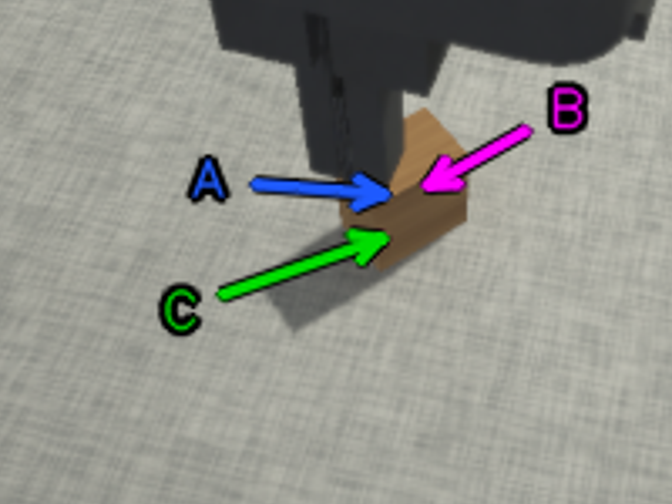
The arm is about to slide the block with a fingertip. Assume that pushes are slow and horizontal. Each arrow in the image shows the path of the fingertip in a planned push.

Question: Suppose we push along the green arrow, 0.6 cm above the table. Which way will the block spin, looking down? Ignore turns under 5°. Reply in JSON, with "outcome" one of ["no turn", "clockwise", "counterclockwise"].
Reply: {"outcome": "counterclockwise"}
